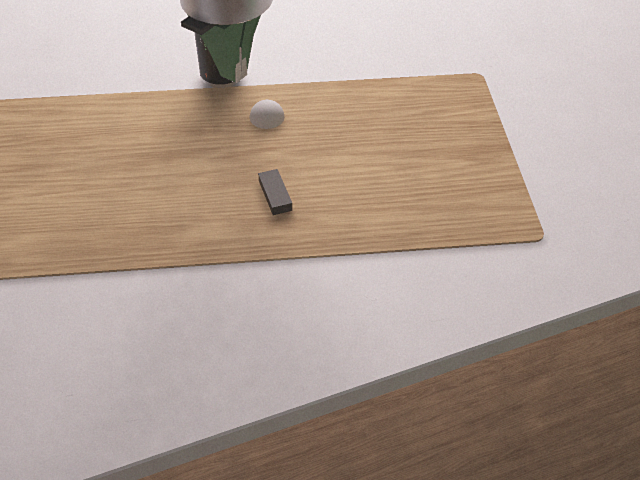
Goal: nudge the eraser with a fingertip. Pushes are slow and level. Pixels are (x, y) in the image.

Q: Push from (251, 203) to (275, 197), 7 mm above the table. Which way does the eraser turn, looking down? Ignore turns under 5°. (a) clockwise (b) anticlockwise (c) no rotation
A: b
